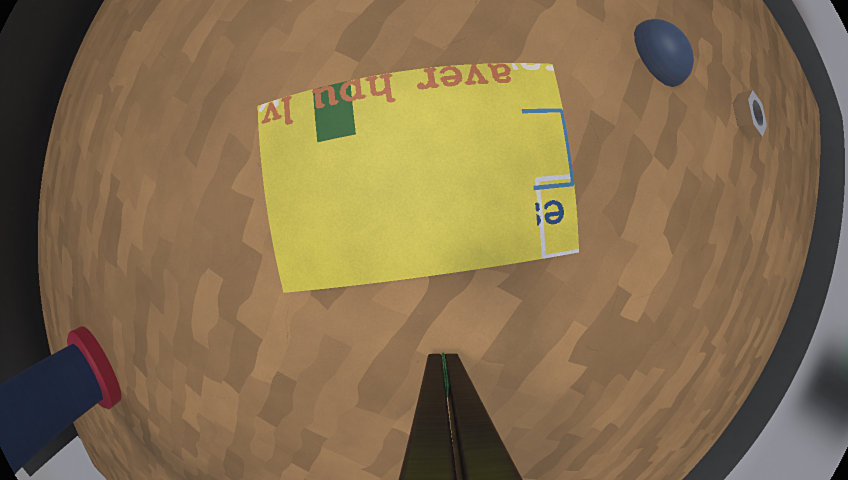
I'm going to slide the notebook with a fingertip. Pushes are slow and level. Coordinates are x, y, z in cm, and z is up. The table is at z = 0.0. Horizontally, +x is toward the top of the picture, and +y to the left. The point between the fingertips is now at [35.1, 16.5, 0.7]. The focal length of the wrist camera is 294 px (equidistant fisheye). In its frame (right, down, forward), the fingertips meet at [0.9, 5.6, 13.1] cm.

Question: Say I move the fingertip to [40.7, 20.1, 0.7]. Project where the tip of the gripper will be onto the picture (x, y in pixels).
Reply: [360, 242]

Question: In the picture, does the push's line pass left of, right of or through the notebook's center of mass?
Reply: Left of it

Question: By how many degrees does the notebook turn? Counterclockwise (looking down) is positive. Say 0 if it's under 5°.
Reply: -14

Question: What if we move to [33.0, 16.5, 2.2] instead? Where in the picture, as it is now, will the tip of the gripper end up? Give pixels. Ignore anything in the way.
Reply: [443, 411]

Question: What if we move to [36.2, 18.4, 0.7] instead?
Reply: [401, 337]
